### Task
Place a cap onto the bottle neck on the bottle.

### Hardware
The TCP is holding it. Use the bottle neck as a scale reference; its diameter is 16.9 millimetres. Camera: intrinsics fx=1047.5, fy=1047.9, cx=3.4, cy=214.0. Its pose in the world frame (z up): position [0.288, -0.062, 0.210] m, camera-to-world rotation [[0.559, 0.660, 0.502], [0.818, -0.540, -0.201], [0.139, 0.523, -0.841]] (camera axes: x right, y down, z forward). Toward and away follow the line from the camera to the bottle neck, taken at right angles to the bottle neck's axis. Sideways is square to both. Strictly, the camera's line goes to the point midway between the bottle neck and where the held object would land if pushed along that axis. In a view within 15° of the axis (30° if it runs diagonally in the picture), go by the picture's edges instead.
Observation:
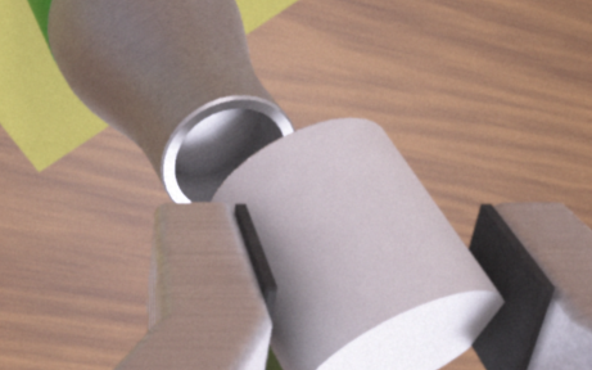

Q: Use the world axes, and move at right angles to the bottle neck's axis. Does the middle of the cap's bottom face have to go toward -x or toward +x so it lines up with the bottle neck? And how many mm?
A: 2 mm +x

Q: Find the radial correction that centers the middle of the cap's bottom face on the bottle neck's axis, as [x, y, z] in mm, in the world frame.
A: [1.8, -4.3, 0.0]

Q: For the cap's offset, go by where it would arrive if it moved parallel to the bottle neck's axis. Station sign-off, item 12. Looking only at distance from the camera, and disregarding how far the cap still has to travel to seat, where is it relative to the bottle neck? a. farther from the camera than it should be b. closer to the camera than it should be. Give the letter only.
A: b

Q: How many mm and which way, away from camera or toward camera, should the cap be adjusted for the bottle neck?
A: 2 mm away from the camera.

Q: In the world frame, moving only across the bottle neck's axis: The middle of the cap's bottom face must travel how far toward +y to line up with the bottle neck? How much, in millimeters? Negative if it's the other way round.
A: -4

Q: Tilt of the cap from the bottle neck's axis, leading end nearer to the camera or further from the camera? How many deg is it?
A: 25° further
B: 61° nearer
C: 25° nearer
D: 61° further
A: C

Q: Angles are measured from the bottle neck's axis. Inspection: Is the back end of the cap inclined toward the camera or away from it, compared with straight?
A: The back end is inclined 25° away from the camera.
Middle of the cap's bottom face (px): (294, 183)
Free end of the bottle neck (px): (230, 160)
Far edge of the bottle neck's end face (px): (263, 206)
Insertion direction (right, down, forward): [-0.14, -0.52, 0.84]
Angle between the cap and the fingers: 30°

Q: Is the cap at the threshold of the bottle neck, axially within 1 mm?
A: No
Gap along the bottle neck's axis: 13 mm
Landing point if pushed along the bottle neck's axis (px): (254, 130)
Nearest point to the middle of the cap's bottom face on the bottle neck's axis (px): (267, 216)
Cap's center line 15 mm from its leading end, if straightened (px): (352, 261)
